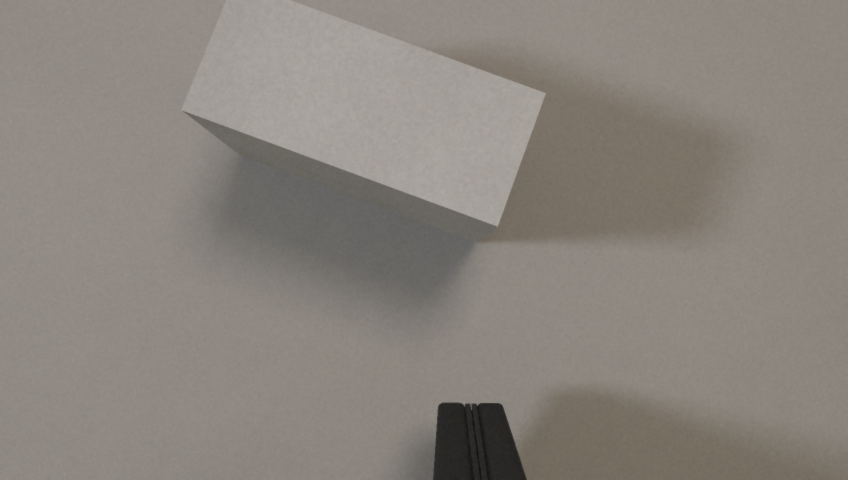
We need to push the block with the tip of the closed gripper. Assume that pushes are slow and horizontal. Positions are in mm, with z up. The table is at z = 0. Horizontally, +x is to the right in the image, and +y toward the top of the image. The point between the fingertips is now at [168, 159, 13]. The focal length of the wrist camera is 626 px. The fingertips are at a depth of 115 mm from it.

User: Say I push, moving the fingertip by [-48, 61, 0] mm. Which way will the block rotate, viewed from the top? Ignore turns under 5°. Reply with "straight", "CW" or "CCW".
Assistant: CW

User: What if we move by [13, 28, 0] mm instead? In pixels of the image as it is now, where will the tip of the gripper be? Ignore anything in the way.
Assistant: [537, 297]

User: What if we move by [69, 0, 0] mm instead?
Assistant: [839, 446]

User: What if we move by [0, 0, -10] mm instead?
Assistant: [464, 435]

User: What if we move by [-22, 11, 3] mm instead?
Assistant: [347, 390]
